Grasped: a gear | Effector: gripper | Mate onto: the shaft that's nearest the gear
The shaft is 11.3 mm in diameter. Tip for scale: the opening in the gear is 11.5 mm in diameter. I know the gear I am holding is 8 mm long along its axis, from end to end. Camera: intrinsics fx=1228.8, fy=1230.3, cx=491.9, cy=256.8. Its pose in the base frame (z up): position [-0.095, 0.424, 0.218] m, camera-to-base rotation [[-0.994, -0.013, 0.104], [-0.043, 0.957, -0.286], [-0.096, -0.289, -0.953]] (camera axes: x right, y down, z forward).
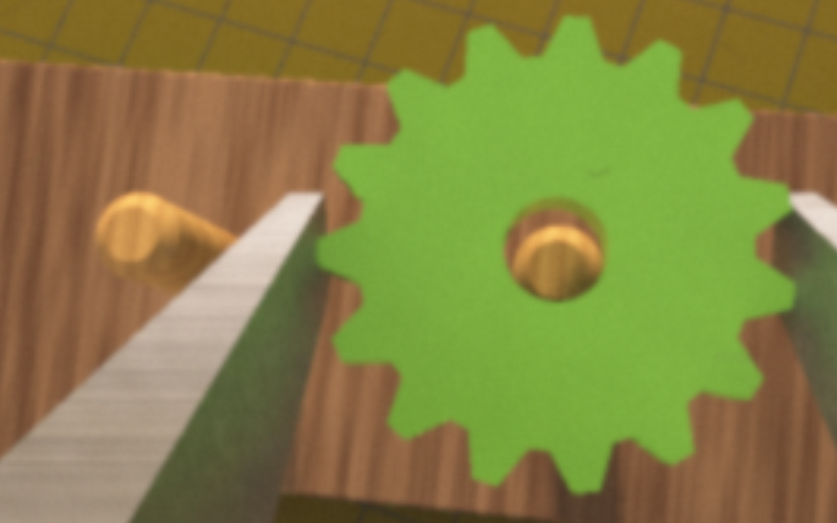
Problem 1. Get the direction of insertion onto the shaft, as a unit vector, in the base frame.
[-0.01, -0.15, -0.99]

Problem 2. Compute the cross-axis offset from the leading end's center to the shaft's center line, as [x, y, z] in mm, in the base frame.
[0.0, 0.0, 0.0]

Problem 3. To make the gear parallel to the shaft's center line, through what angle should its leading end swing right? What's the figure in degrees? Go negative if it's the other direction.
6.4

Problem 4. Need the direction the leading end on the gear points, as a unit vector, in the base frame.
[0.10, -0.17, -0.98]

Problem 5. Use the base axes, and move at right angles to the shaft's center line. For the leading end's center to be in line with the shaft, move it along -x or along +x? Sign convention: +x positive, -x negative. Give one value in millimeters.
0.0

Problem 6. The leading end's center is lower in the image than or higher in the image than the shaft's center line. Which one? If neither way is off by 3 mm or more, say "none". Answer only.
none
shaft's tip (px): (557, 269)
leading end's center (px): (552, 258)
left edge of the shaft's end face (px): (527, 269)
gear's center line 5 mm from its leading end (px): (555, 252)
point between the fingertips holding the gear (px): (550, 241)
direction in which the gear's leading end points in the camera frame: [0.00, 0.12, 0.99]

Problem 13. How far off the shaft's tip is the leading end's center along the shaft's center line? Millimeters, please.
Unclear when looking along the axis: roughly 0 to 15 mm. A look from the side would settle it.
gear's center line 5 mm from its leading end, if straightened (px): (550, 251)
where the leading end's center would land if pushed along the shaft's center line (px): (557, 269)
